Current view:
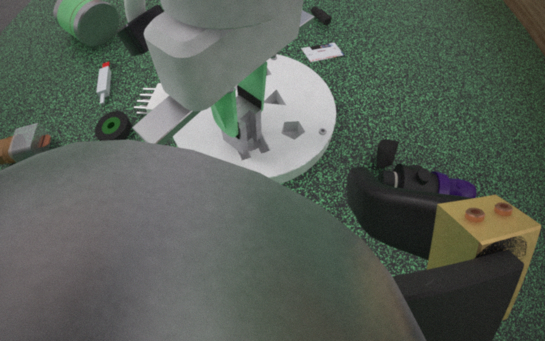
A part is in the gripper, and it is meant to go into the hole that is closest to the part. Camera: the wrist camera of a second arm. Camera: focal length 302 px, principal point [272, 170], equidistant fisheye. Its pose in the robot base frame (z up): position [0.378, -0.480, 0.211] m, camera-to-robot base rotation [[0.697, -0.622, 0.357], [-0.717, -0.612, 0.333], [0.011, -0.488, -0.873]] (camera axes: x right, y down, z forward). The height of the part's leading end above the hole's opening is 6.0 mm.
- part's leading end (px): [242, 138]
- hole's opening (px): [250, 143]
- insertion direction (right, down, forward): [-0.01, 0.49, 0.87]
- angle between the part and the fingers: 4°
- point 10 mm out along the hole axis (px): [250, 136]
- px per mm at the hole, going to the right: 1.3
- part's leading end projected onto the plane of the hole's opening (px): [242, 142]
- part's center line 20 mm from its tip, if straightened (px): [240, 122]
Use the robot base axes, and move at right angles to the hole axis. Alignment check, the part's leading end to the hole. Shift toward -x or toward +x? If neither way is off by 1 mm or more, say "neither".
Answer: +x
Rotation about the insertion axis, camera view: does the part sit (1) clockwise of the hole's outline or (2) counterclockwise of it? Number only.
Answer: 2
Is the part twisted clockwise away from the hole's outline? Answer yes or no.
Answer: No
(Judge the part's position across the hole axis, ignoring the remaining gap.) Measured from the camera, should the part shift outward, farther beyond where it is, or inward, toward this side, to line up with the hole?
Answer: Inward
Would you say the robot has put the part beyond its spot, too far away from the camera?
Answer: Yes
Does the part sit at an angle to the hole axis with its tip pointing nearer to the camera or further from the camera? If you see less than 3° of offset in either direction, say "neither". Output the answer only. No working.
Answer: neither
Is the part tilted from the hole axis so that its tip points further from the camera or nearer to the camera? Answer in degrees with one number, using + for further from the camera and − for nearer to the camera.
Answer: 2
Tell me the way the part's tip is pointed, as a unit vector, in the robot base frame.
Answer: [0.01, 0.03, -1.00]
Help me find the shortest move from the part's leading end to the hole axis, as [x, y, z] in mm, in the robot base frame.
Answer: [3.7, -5.2, 0.0]
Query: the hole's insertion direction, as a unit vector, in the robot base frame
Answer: [0.00, 0.00, -1.00]
